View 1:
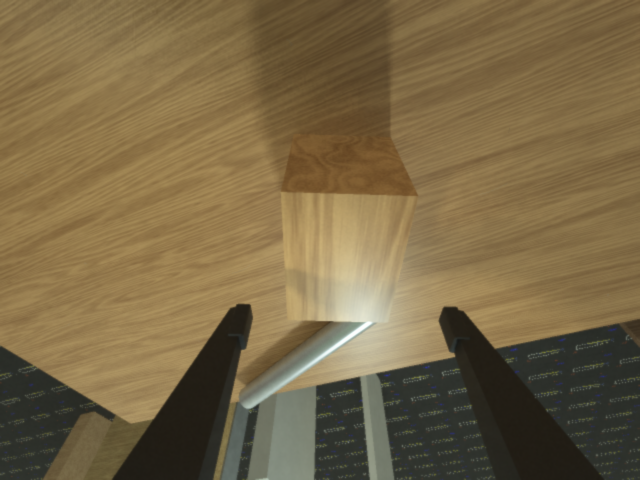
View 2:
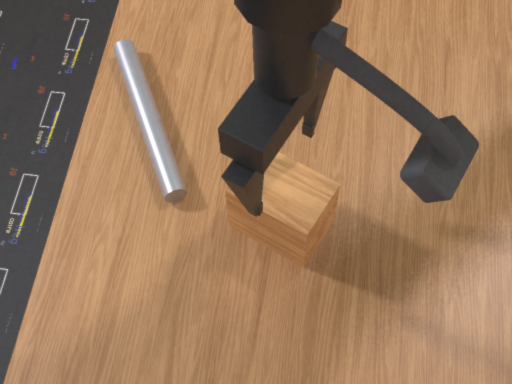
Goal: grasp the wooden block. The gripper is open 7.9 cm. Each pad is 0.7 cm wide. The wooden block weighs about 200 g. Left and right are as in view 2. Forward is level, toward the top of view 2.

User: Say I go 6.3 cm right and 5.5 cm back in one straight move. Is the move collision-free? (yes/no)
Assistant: yes
